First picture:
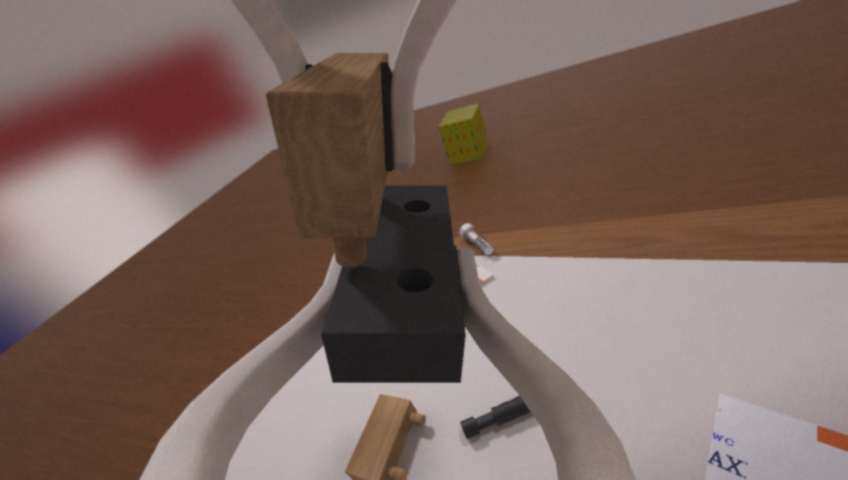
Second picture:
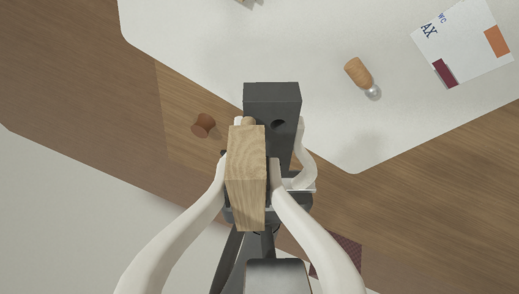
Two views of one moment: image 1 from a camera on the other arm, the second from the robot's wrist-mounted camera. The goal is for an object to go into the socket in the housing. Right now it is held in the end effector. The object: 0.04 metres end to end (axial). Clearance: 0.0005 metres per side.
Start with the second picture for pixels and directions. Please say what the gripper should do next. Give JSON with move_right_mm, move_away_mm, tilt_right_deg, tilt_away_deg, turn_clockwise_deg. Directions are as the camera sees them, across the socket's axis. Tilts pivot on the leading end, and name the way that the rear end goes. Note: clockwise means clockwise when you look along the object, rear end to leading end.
{"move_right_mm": 15.5, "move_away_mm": 5.9, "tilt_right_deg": 0, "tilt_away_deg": 0, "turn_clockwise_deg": 0}
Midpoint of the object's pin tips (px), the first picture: (362, 221)
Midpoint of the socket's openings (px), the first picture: (416, 237)
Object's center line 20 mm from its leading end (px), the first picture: (354, 153)
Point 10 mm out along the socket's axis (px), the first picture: (415, 205)
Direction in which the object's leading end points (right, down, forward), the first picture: [0.00, 0.82, 0.57]
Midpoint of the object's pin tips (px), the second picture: (249, 144)
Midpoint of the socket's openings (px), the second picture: (276, 147)
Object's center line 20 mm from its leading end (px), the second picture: (249, 174)
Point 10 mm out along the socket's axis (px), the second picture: (277, 160)
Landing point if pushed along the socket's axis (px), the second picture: (249, 141)
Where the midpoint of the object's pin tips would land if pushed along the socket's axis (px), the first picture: (362, 227)
